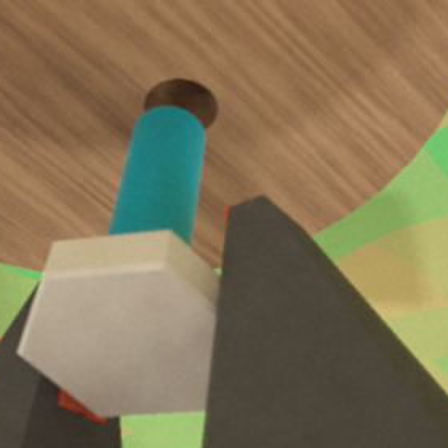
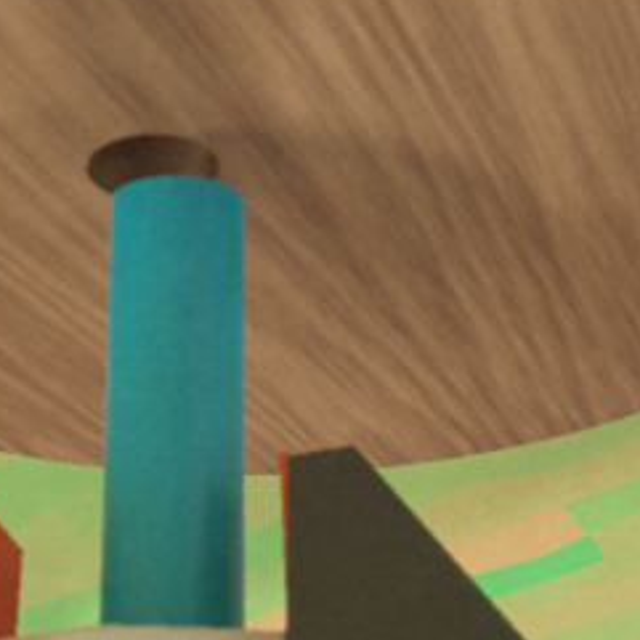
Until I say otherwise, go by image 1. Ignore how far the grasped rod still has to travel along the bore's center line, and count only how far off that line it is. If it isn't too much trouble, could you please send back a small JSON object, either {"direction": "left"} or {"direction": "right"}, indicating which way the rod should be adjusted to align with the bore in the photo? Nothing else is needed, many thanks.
{"direction": "right"}
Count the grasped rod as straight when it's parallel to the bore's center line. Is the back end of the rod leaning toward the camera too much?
Yes
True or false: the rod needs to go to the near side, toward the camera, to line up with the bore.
True
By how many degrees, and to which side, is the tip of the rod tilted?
1.5° to the right
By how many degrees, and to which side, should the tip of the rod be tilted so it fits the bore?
1.5° to the left
